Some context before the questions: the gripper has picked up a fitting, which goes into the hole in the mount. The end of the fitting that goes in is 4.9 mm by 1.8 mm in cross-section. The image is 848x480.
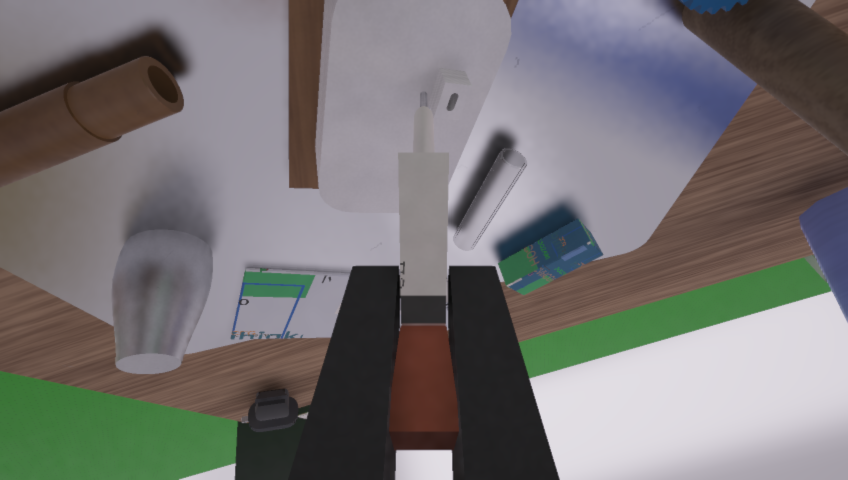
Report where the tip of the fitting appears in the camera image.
[423, 100]
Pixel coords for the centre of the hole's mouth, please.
[452, 102]
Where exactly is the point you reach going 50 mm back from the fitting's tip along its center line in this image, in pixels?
[423, 279]
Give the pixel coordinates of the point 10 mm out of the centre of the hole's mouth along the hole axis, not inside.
[463, 128]
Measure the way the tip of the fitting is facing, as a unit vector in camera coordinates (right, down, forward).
[0.00, -0.78, 0.62]
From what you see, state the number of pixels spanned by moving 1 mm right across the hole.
4.2
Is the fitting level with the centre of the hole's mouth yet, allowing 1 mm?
yes
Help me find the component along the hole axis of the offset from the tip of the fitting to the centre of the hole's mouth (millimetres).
0 mm
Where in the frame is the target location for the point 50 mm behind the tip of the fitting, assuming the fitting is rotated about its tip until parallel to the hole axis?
[487, 283]
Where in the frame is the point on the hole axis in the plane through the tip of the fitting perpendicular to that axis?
[452, 103]
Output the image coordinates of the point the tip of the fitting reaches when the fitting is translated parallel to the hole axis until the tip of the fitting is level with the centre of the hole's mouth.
[423, 99]
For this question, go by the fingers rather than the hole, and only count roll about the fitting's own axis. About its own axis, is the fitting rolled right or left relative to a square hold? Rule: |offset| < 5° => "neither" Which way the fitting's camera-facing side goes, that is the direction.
neither
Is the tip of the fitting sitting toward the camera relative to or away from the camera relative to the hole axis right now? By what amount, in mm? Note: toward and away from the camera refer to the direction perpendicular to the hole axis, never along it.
toward, 4 mm
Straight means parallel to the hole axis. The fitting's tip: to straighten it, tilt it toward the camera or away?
Toward, by 7°.
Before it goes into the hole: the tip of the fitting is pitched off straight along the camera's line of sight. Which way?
Away from the lens
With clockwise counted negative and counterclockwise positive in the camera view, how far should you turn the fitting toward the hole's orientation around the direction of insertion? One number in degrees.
-15°
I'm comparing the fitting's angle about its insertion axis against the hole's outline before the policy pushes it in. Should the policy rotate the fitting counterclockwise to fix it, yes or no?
No.
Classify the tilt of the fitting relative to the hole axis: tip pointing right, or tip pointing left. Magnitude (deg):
right, 10°
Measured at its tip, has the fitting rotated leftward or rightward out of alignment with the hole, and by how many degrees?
Rightward, 10°
